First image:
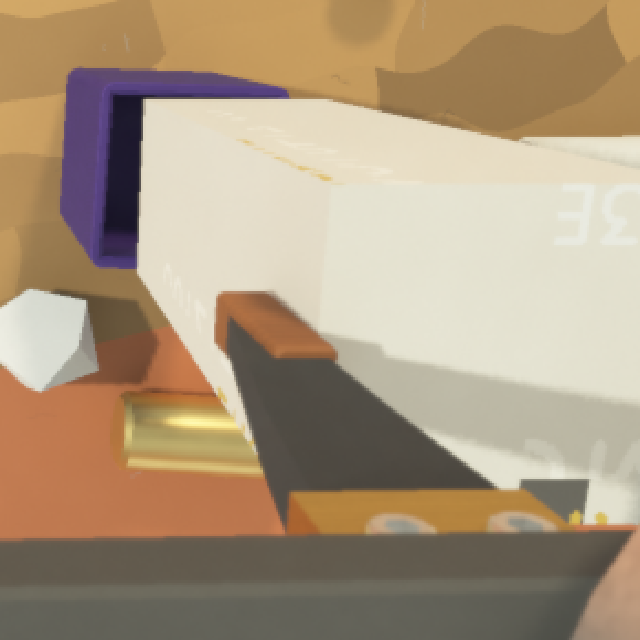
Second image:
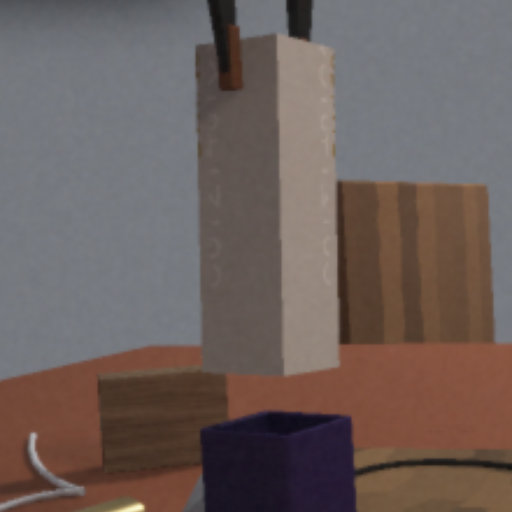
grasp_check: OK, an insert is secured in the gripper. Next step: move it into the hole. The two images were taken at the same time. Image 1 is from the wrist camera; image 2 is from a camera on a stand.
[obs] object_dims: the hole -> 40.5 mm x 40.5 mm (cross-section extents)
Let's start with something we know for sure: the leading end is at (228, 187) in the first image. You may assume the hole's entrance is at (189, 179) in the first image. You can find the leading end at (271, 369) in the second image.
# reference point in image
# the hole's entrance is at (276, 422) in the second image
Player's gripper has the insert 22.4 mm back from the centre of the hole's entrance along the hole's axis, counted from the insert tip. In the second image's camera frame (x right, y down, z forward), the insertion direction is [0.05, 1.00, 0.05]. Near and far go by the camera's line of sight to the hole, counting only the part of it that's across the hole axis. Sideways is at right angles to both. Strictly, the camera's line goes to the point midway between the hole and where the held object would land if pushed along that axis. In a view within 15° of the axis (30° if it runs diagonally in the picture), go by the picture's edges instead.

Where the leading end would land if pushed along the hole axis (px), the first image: (203, 173)
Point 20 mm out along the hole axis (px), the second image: (273, 374)
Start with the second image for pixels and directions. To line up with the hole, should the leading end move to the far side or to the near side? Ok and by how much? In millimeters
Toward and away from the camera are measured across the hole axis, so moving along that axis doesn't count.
Far side, 3.8 mm
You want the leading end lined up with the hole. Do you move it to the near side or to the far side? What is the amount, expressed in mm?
Far side, 3.8 mm
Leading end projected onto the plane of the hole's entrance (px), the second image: (274, 424)
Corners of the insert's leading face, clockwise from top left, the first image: (144, 99), (323, 98), (308, 272), (137, 272)
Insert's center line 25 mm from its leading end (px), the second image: (270, 308)
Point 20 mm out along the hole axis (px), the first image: (209, 192)
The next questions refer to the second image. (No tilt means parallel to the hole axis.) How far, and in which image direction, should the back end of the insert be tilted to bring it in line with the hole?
2° to the left
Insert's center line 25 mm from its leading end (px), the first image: (255, 205)
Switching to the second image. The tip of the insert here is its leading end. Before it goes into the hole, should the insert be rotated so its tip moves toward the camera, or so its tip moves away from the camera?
It should be rotated so its tip moves away from the camera.
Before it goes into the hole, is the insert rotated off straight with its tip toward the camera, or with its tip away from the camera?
It's rotated with its tip toward the camera.
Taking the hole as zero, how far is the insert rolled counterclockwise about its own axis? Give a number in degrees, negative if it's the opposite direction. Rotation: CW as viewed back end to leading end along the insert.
2
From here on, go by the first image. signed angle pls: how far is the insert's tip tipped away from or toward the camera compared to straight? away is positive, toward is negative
+3°
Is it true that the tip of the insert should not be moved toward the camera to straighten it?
No
